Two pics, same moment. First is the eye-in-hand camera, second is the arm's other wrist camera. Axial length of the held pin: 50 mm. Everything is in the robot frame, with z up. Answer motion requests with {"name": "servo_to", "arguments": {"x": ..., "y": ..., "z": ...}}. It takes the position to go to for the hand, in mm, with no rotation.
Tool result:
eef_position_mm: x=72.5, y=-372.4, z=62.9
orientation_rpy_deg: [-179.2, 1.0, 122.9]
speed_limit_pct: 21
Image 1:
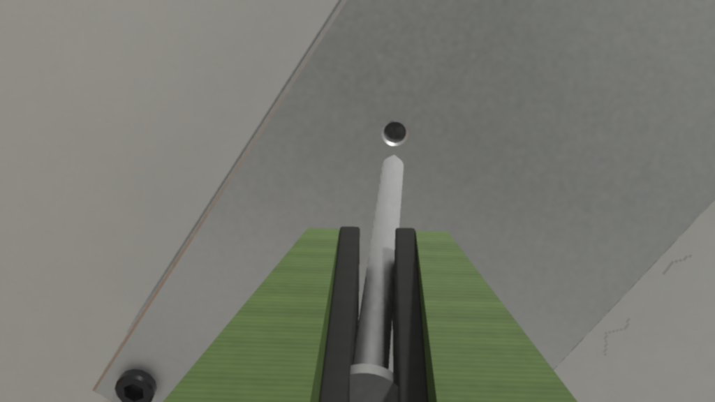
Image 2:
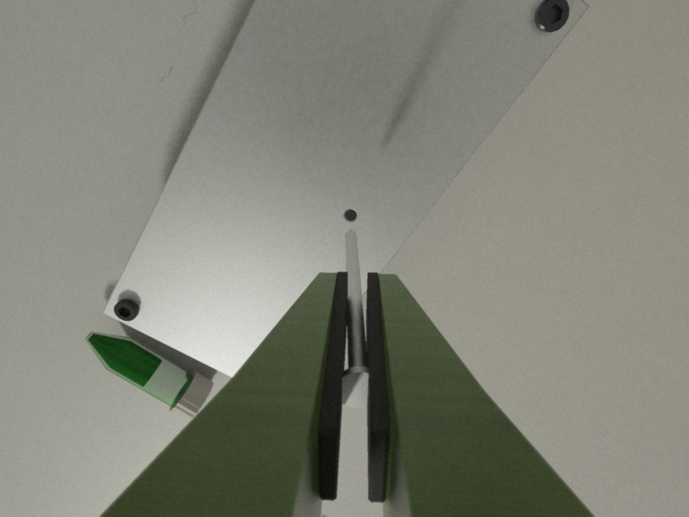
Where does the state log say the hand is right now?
x=72.5, y=-372.4, z=62.9
